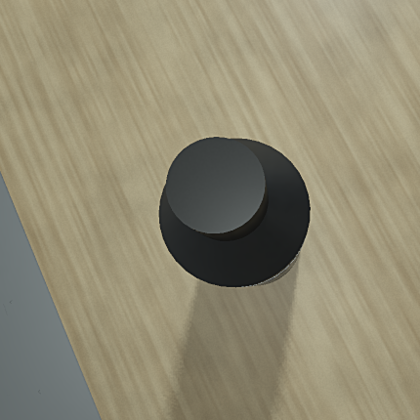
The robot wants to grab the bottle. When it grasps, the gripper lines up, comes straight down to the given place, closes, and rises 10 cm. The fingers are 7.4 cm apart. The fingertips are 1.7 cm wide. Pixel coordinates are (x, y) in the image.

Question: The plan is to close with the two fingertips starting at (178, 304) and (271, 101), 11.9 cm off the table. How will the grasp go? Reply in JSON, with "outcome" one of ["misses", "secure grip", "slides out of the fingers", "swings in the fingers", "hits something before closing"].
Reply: {"outcome": "secure grip"}
